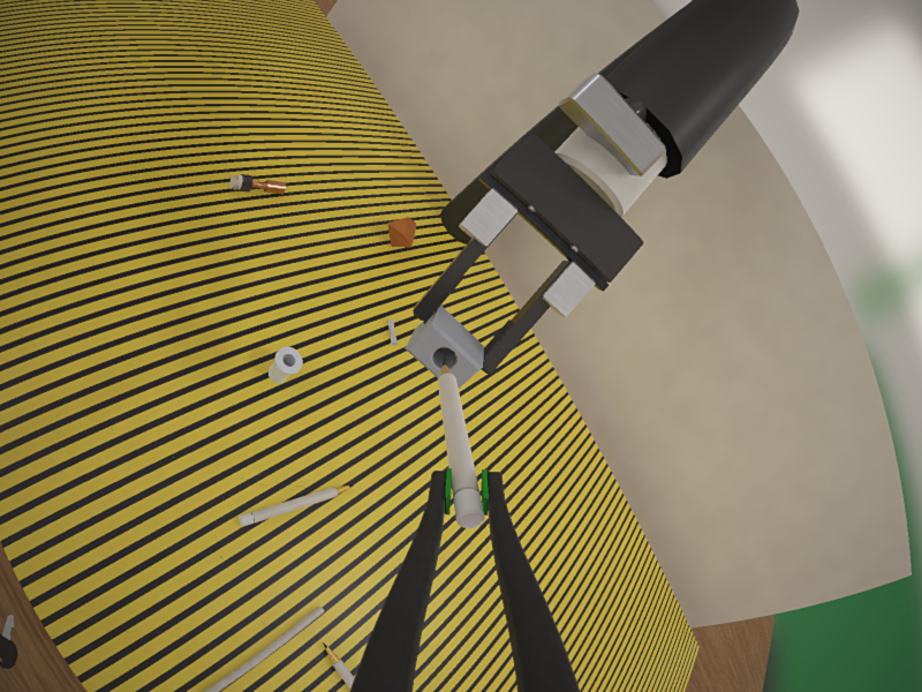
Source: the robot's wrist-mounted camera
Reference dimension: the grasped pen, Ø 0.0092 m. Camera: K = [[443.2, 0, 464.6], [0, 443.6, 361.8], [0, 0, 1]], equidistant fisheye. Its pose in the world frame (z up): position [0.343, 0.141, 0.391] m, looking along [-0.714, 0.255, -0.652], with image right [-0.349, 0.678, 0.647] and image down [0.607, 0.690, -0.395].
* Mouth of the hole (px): (444, 359)
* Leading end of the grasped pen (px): (444, 363)
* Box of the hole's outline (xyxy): [432, 348, 456, 369]
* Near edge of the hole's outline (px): (447, 348)
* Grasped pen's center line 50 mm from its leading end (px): (452, 412)
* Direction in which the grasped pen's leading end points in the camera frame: [-0.11, -0.43, 0.89]
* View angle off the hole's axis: 25°
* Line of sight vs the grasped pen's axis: 26°
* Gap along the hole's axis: 10.3 mm
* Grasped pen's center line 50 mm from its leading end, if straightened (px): (430, 410)
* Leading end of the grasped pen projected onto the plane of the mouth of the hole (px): (446, 355)
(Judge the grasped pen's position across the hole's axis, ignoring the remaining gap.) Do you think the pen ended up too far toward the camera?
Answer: Yes
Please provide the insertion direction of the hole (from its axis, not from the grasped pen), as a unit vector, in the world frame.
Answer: [-0.92, 0.00, -0.38]
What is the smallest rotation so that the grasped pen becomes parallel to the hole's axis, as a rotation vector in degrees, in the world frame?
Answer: [3, 7, -8]
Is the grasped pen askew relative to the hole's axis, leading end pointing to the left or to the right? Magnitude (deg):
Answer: Left, 11°
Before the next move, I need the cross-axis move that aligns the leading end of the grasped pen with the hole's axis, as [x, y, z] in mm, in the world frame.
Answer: [0.9, 0.9, -2.2]
